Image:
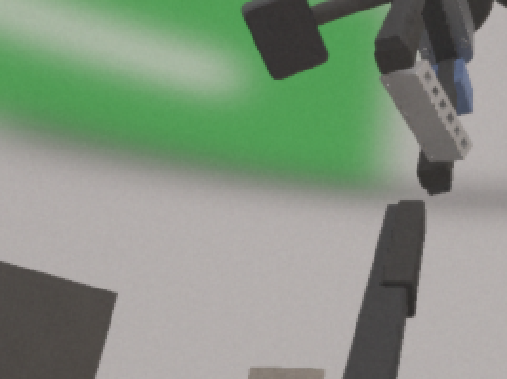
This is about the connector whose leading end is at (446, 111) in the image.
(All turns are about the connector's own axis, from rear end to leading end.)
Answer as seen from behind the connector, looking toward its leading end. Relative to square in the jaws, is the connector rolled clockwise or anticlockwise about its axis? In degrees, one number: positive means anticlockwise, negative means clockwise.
-8
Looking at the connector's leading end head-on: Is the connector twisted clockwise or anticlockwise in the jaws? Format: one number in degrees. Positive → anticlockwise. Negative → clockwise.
8
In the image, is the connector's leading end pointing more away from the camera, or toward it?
toward
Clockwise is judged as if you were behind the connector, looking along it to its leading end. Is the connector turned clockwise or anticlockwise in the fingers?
clockwise
